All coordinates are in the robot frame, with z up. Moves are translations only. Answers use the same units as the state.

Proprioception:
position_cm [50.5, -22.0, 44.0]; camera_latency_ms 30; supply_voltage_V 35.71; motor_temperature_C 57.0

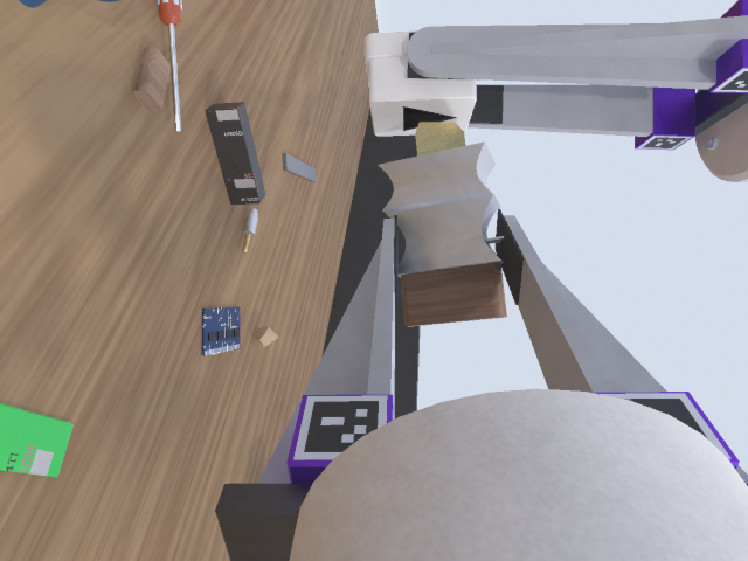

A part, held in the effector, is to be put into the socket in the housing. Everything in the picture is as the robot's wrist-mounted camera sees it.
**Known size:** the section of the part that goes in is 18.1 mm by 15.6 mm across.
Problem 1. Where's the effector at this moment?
[50.5, -22.0, 44.0]
